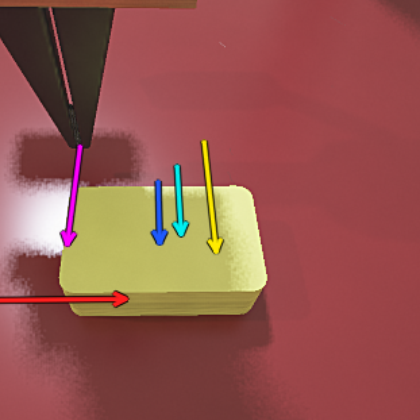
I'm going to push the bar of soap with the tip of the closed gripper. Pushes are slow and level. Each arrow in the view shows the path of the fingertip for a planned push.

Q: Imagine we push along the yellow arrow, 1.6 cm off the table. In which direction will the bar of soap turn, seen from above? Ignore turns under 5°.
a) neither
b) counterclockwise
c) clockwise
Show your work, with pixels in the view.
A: The push goes from (204, 141) to (216, 251).
In the view, it goes mostly down.
The center of mass is at (161, 250).
The push's line passes right of the center of mass.
Pushing down, right of the center of mass, turns it clockwise.
Answer: c
